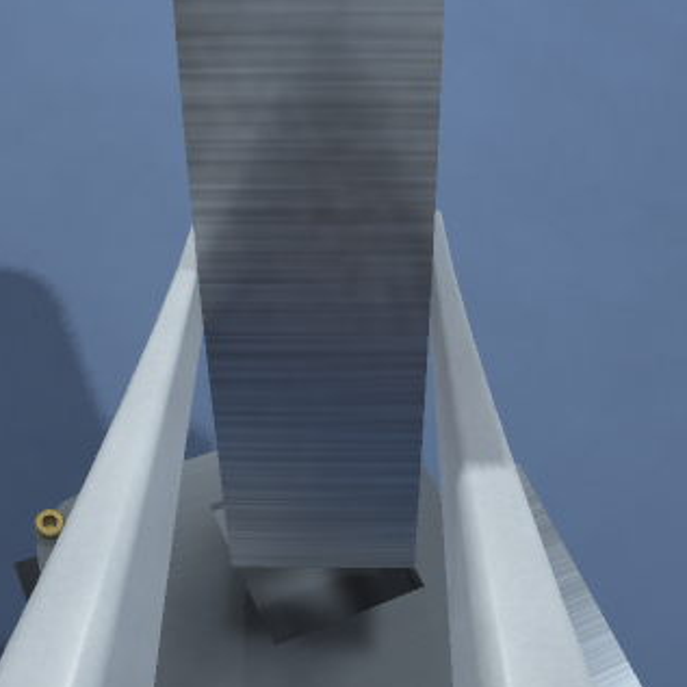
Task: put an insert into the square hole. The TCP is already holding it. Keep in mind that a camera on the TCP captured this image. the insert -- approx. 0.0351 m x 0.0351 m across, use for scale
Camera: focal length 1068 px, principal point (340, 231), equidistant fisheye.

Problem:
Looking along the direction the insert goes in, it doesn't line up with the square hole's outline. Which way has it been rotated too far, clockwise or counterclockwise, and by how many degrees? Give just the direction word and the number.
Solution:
clockwise 27.2
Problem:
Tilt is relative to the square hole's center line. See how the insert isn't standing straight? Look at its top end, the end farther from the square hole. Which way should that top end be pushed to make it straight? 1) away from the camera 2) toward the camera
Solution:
2
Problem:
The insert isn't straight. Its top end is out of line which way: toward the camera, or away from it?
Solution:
away
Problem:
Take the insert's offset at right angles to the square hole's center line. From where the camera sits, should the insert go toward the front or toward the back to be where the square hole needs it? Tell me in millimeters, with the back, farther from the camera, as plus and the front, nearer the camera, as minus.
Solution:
-1.9 mm
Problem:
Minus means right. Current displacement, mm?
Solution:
0.9 mm
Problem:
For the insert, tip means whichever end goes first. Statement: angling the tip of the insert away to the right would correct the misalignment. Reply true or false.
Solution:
false
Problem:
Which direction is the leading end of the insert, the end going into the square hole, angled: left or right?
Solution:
right
